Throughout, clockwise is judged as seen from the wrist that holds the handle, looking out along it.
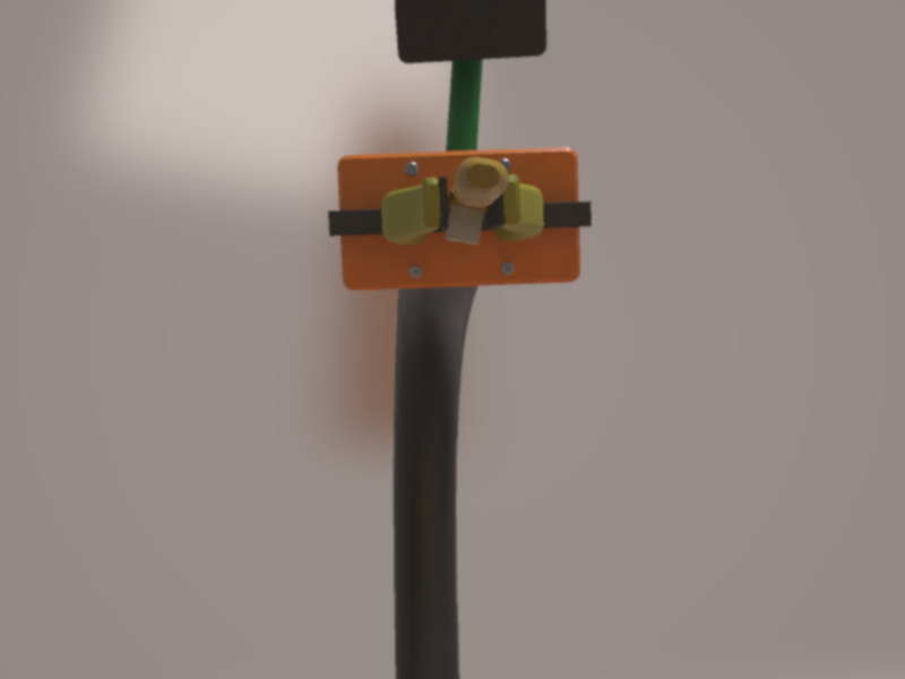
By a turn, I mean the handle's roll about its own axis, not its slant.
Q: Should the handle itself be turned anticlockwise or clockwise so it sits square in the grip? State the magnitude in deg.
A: 12.0° clockwise
